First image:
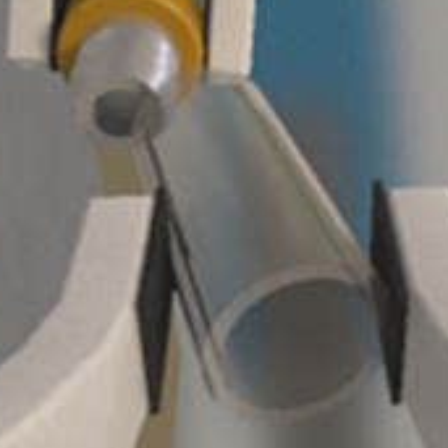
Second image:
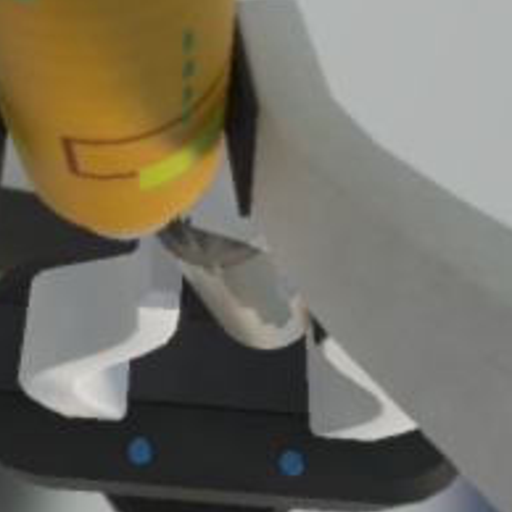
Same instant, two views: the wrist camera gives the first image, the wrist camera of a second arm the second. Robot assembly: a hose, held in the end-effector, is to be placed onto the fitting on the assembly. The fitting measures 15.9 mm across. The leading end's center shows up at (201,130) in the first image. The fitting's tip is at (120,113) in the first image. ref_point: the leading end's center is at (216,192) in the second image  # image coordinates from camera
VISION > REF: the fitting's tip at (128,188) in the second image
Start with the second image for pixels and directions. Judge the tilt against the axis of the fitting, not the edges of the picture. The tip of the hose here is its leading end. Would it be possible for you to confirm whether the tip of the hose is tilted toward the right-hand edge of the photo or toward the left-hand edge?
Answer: It is tilted toward the left-hand edge.
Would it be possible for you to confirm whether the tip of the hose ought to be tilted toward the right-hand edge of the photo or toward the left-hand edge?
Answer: It ought to be tilted toward the right-hand edge.
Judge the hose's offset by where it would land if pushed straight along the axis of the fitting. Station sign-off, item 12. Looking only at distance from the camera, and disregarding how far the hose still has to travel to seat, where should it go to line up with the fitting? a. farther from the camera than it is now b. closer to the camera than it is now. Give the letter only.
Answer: b
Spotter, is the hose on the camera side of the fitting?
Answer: No
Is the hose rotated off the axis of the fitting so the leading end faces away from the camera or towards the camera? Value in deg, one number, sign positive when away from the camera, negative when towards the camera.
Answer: 1
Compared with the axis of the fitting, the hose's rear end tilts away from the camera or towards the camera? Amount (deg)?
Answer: 1° towards
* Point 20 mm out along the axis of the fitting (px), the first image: (105,191)
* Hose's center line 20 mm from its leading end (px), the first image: (236,206)
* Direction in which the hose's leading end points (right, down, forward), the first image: [-0.31, -0.46, 0.84]
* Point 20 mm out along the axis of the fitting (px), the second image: (135,236)
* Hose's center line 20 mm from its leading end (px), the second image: (240,240)
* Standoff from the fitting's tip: 3.5 mm
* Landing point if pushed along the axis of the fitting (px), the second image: (216,182)
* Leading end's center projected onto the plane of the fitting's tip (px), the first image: (201,118)
